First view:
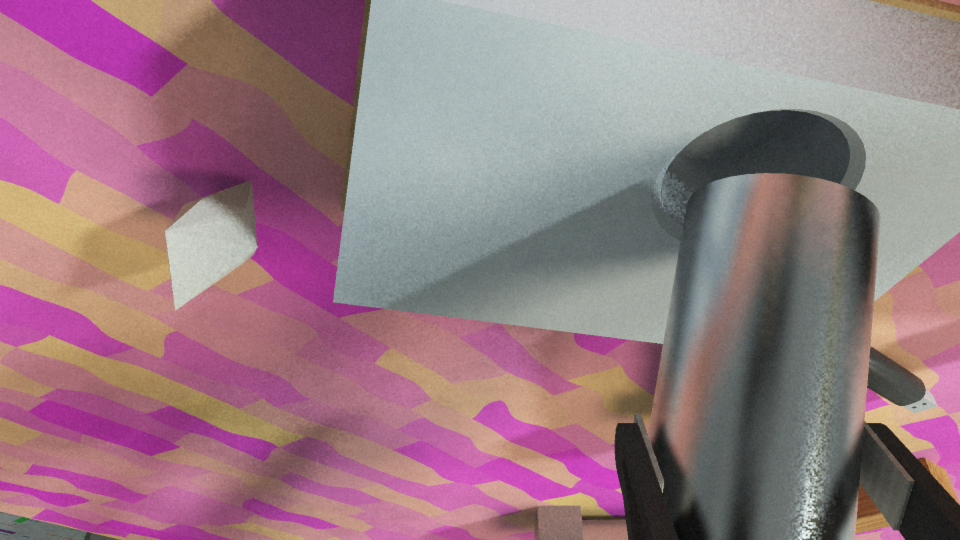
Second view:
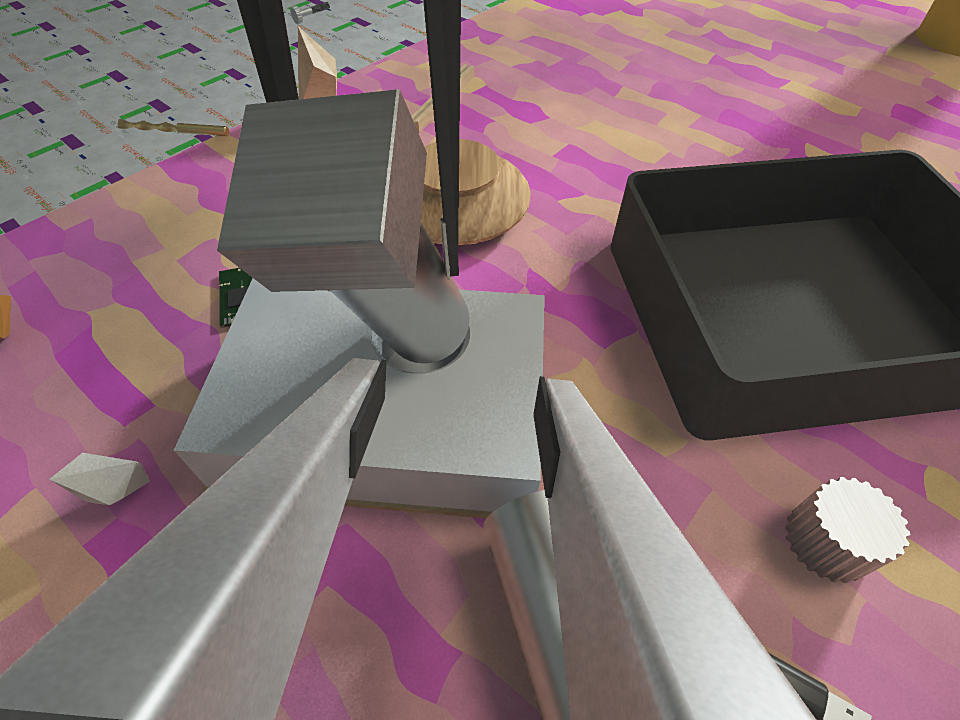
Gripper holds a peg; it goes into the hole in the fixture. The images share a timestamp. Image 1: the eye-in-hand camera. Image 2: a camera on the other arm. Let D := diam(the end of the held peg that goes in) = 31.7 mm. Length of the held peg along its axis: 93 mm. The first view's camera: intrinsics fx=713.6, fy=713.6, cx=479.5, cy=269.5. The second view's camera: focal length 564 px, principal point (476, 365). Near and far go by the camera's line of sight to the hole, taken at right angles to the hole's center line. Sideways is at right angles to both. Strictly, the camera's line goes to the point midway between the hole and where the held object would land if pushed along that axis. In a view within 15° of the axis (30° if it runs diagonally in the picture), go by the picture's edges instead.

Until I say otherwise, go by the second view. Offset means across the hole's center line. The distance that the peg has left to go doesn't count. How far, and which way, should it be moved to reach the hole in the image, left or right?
2.8 mm left
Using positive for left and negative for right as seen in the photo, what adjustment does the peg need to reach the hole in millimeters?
+2.8 mm
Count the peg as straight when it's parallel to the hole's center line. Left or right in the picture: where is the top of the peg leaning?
Left
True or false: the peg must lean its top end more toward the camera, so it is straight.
False
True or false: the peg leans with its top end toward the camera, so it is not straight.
True
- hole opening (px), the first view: (755, 187)
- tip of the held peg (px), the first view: (778, 216)
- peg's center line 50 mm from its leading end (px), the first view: (742, 503)
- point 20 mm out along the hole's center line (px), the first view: (782, 276)
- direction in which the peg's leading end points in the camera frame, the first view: [0.24, -0.93, 0.30]
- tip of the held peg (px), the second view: (427, 322)
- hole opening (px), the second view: (420, 333)
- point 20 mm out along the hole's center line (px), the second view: (416, 296)
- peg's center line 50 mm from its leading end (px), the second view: (379, 260)
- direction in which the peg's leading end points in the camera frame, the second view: [0.19, 0.28, 0.94]
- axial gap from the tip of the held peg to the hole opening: 0.66 cm
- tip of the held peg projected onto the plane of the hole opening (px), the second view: (428, 333)
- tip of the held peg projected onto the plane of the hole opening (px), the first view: (769, 188)
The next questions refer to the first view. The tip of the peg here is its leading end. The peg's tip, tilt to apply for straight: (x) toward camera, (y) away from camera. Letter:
y
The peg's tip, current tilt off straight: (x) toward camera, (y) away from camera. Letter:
x
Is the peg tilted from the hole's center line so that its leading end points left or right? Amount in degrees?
right, 21 degrees
